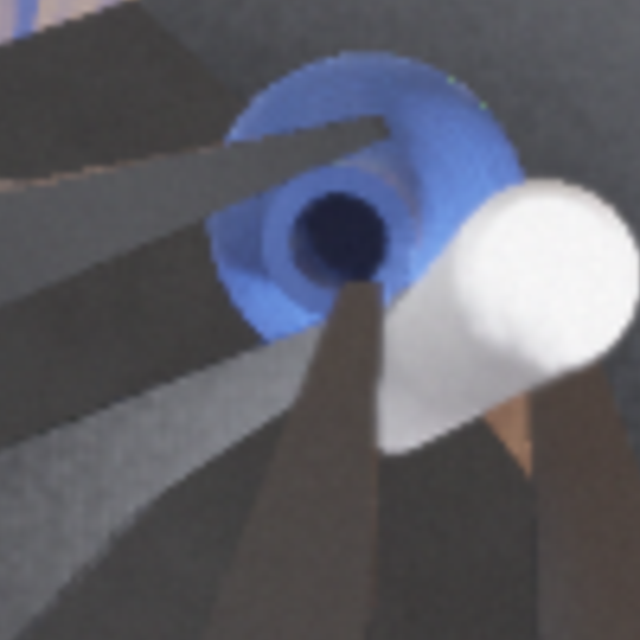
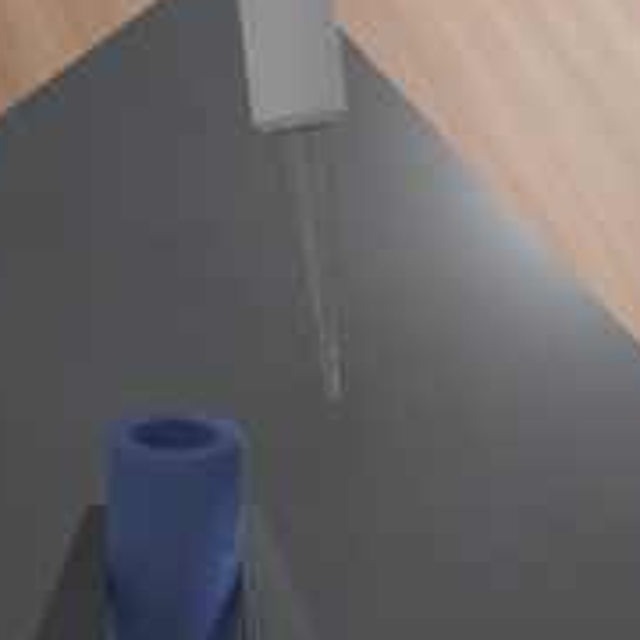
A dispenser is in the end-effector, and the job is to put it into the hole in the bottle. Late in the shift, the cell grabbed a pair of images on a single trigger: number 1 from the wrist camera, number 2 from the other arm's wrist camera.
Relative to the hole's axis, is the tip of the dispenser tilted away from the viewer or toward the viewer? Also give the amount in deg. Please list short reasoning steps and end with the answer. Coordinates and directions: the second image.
If it were straight, the dispenser would be seen about 72° from end-on
It's seen about 83° from end-on
Its rear end leans 83 - 72 = 11° away from the viewer, so its tip points toward the viewer
=> Toward, 11°

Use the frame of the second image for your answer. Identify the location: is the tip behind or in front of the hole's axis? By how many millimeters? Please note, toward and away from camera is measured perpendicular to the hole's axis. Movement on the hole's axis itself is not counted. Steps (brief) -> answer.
Tip at [331, 400], hole at [174, 434]
Gap along the axis ≈ 5.3 mm
Pushed straight in, it lands at [329, 447]
Its miss has a component of 9.3 px toward the viewer
Scale that way ≈ 3.16 px/mm
Offset = 9.3 / 3.16 = 2.9 mm
=> In front, 2.9 mm

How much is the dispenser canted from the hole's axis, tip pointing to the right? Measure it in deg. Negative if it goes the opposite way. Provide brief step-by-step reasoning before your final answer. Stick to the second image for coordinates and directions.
Tip at [331, 400]
30 mm back along its center line: [298, 102]
If it were straight, that would be at [348, 97]
The difference has a component of 47.2 px to the left
At about 10.33 px/mm, that's 47.2 / 10.33 = 4.6 mm
Its rear end leans asin(4.6 / 30) = 9° that way, so its tip points to the right
=> 9
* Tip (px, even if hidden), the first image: [364, 419]
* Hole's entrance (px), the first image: [338, 242]
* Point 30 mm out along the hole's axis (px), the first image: [318, 262]
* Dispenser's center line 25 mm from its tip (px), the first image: [390, 398]
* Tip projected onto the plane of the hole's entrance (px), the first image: [366, 412]

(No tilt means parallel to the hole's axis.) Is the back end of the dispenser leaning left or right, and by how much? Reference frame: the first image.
Right, 8°
